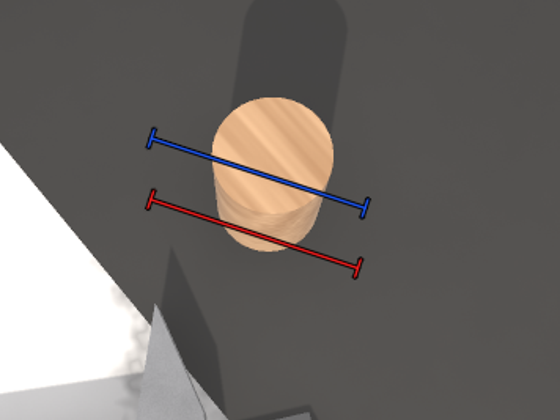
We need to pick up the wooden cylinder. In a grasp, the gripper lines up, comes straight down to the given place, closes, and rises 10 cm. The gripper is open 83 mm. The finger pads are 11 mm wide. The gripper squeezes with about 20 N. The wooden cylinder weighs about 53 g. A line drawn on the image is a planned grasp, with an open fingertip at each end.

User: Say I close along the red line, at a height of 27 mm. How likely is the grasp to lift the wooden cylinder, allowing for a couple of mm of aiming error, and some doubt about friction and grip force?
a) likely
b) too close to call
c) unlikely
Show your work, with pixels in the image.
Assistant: Open fingertips: (150, 199) and (357, 268)
Way in: clear.
The fingers overlap it by 36 mm from their tips.
They meet a corner or a slope.
That's too steep for friction to hold.
Answer: c
